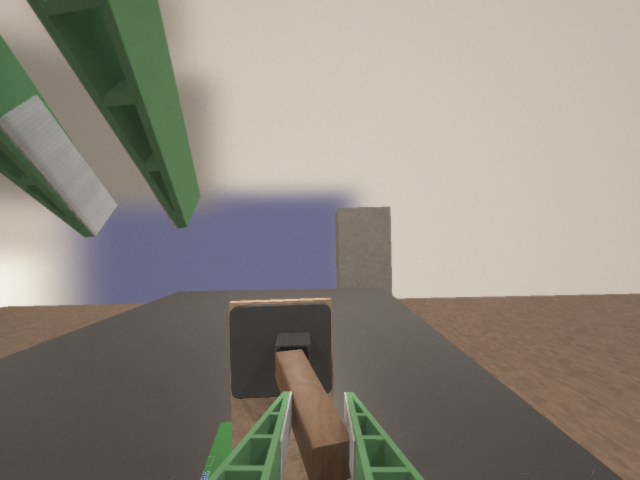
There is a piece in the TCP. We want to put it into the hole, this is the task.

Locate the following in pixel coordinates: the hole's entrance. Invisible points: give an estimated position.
(293, 362)

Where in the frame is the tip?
(289, 363)

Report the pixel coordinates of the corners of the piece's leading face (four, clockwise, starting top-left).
(275, 352), (302, 349), (301, 374), (275, 378)

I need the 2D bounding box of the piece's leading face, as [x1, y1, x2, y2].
[275, 349, 302, 378]

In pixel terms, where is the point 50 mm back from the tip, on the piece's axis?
(315, 425)

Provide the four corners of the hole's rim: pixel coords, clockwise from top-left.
(278, 348), (307, 346), (308, 376), (278, 377)

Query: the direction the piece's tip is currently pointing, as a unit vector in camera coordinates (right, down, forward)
[-0.30, -0.14, 0.94]

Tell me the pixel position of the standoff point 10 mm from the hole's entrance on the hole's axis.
(293, 369)

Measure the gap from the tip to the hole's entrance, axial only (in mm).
4 mm

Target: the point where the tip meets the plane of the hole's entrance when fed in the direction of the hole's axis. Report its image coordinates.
(289, 360)

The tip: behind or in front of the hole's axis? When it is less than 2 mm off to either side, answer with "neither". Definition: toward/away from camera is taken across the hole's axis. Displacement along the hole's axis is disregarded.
neither

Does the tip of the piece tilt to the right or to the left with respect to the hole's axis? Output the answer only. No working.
Left

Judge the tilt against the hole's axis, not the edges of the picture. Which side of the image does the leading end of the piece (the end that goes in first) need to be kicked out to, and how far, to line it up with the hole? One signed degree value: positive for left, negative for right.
-14°

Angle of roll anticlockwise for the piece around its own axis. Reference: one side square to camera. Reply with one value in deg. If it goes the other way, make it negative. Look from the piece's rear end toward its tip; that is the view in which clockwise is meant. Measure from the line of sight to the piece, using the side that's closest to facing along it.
-23

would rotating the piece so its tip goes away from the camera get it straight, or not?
yes

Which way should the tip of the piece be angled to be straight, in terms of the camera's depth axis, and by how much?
Away from the camera, 7°

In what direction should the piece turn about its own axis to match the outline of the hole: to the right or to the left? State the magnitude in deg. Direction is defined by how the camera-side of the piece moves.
Left, 2°
